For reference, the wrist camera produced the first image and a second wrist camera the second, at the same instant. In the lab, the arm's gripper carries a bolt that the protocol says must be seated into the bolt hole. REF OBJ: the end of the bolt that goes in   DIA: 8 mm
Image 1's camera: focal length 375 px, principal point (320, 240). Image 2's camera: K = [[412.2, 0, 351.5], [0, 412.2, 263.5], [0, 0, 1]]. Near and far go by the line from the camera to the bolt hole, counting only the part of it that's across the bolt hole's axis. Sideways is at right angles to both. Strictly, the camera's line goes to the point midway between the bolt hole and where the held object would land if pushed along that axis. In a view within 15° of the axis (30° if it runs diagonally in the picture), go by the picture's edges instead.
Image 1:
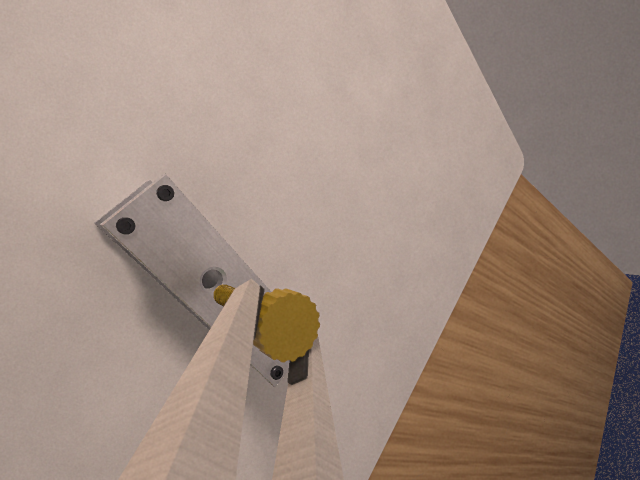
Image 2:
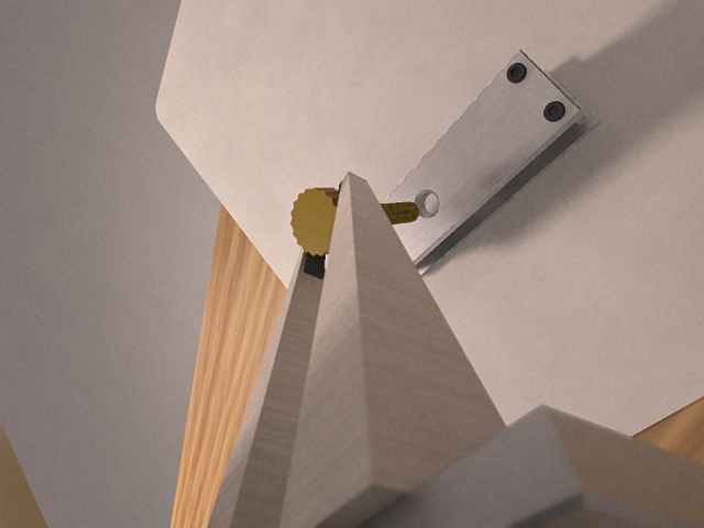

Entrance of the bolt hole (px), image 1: (213, 280)
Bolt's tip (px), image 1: (222, 294)
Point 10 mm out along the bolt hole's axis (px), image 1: (221, 283)
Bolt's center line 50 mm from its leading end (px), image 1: (286, 325)
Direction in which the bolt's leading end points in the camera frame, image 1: [-0.57, -0.05, 0.82]
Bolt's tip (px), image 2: (410, 211)
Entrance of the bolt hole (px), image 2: (426, 204)
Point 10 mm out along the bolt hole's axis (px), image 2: (414, 205)
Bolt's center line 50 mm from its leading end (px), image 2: (320, 221)
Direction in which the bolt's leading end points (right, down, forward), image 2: [0.63, -0.15, 0.76]
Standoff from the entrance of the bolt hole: 17.2 mm
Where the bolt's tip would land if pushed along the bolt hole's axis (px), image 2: (432, 209)
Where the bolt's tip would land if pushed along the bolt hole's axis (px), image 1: (208, 287)

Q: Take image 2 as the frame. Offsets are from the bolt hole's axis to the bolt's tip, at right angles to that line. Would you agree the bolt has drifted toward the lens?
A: Yes

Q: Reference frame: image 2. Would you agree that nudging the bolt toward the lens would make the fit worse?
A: Yes

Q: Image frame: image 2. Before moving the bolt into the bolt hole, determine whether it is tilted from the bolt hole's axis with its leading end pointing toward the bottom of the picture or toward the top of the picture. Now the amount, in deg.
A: 0°

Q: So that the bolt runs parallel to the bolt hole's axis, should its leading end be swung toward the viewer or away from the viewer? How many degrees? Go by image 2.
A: 0°

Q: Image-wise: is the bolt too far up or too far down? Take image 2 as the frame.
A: Too far down

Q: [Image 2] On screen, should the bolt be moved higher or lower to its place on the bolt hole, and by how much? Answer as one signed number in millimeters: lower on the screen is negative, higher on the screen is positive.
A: +2.5 mm

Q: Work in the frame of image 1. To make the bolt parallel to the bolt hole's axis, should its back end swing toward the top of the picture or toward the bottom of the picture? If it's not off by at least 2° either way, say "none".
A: none
